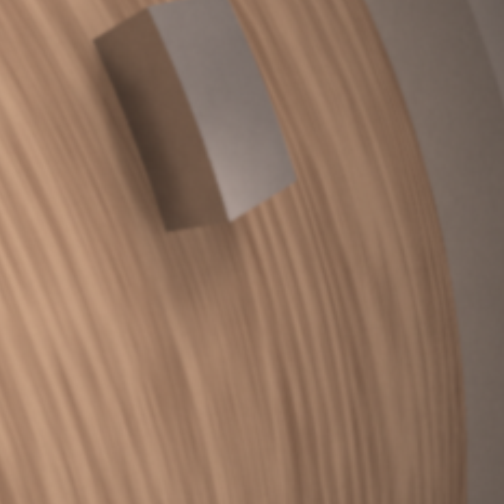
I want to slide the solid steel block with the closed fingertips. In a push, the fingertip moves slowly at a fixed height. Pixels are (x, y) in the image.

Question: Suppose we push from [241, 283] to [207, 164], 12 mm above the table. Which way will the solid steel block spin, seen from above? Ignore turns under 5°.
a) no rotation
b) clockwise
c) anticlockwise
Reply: a
